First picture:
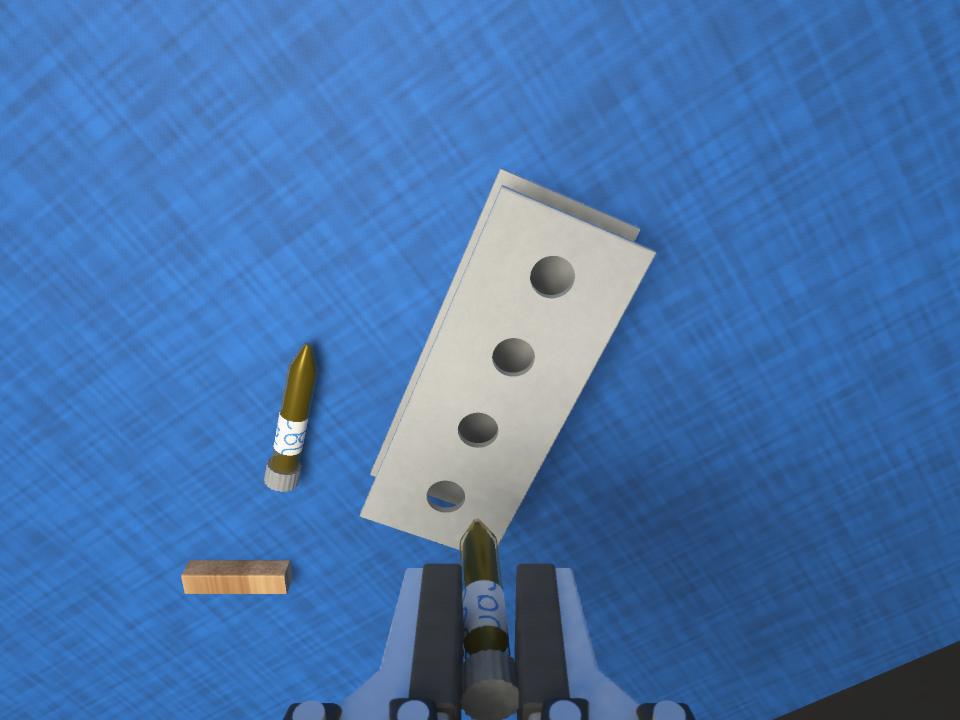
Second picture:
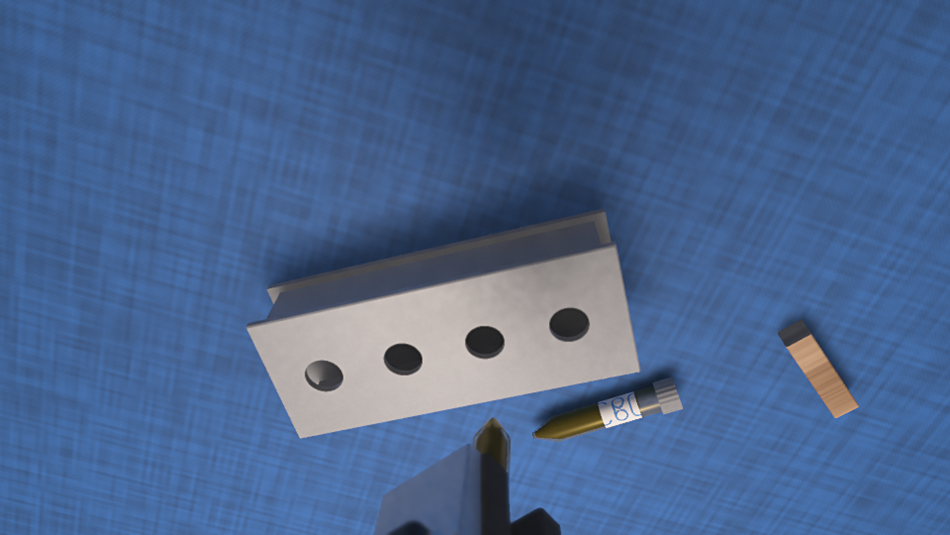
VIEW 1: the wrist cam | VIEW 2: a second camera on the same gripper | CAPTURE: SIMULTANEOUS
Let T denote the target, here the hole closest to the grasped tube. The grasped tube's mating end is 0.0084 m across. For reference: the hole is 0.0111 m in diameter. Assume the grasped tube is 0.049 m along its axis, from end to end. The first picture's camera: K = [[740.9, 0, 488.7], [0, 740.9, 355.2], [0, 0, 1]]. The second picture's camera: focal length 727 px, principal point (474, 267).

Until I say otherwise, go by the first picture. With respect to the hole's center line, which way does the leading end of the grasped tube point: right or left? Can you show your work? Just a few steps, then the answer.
Leading end at (476, 522)
30 mm back along its center line: (484, 619)
If it were straight, that would be at (474, 619)
The difference has a component of 10.2 px right
At about 5.16 px/mm, that's 10.2 / 5.16 = 2.0 mm
Its rear end leans asin(2.0 / 30) = 4° that way, so its leading end points left
=> left
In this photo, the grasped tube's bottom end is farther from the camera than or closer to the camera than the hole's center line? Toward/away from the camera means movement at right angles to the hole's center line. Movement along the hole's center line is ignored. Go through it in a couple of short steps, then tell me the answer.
The first picture: leading end at (476, 522), hole at (478, 430)
The second picture: leading end at (493, 421), hole at (484, 342)
Let g be the gap along the axis, d the offset away from the first picture's camera, and s the offset to the right in the first picture
s ≈ 0.2 mm
In the first picture it looks 21.1 mm out along the axis: 0.51 g + 0.86 d = 21.1
In the second picture it looks 18.2 mm out along the axis: 0.56 g - 0.5 d - 0.66 s = 18.2
Solving: g = 35.7 mm, d = 3.3 mm
=> farther
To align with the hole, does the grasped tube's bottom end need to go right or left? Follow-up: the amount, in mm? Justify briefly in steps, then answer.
Leading end at (476, 522), hole at (478, 430)
Gap along the axis ≈ 35.8 mm
Pushed straight in, it lands at (478, 440)
Its miss has a component of 0.9 px right
Scale that way ≈ 3.66 px/mm
Offset = 0.9 / 3.66 = 0.2 mm
=> 0.2 mm left
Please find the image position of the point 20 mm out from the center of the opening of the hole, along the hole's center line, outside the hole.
(476, 472)
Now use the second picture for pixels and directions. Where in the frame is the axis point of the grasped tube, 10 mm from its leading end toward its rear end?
(491, 449)
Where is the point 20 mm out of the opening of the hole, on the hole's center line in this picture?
(483, 386)
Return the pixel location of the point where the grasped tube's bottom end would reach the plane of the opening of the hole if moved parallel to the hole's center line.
(493, 336)
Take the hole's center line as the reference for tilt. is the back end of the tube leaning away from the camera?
no
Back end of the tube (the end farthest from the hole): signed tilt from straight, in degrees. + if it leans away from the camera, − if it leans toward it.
-3°
